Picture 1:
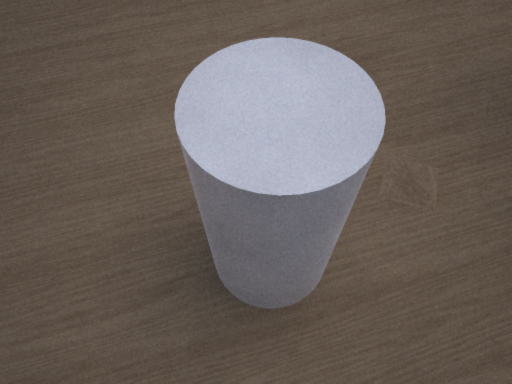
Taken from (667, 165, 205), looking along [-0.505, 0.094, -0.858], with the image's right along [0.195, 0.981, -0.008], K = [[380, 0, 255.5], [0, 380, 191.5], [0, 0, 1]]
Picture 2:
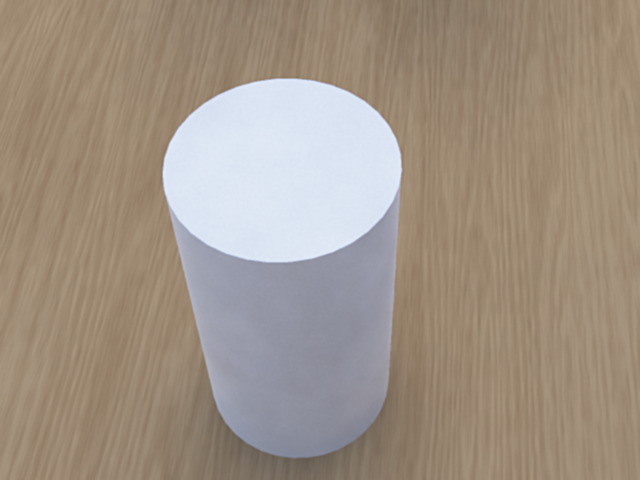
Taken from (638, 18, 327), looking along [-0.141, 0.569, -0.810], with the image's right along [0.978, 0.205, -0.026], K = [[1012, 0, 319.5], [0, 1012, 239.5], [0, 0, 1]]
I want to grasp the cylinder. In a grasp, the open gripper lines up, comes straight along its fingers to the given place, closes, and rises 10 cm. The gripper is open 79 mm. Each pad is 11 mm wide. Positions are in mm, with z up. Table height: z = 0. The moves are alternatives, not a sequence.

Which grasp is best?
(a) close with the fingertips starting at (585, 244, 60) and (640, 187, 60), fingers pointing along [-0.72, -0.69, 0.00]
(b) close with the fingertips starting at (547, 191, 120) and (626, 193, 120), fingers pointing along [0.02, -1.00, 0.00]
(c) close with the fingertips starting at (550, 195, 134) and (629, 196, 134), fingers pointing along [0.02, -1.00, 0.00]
(b)
